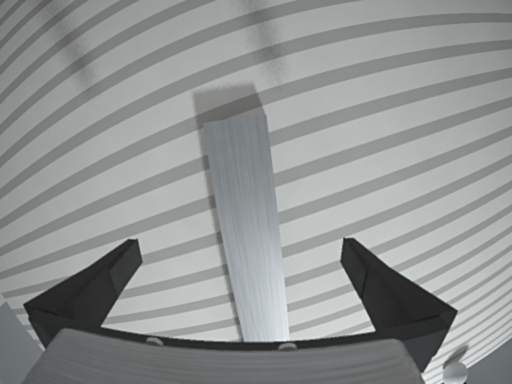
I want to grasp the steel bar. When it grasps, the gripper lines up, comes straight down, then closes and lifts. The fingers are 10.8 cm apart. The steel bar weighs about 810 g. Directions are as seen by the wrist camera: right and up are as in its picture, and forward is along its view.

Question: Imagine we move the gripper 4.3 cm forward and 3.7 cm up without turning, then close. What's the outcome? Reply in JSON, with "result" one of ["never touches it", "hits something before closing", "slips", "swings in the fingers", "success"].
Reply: {"result": "swings in the fingers"}

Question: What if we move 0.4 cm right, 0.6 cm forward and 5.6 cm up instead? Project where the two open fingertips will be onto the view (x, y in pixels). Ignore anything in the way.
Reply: (150, 149) and (345, 146)

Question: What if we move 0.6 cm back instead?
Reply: (136, 252) and (344, 252)
